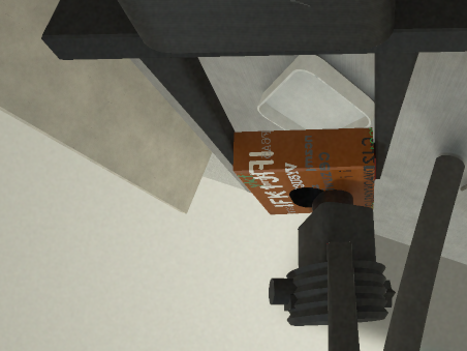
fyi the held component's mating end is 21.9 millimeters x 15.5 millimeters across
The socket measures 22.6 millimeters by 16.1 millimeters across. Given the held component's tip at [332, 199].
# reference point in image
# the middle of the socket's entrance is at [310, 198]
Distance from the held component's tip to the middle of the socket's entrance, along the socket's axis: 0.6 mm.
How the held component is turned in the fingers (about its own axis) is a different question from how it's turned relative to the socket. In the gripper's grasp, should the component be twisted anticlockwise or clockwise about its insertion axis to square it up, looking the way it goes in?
Anticlockwise
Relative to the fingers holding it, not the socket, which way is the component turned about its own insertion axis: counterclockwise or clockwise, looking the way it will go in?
Clockwise
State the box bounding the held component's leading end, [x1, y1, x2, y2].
[313, 189, 352, 207]
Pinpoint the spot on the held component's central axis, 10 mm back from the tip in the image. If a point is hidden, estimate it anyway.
[333, 221]
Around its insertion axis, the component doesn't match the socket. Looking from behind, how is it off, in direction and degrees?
Clockwise by 27°
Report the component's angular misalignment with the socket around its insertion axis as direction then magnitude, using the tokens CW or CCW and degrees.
CW 27
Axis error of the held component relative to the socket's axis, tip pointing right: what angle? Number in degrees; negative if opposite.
0
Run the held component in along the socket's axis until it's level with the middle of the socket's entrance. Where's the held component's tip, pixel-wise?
[332, 198]
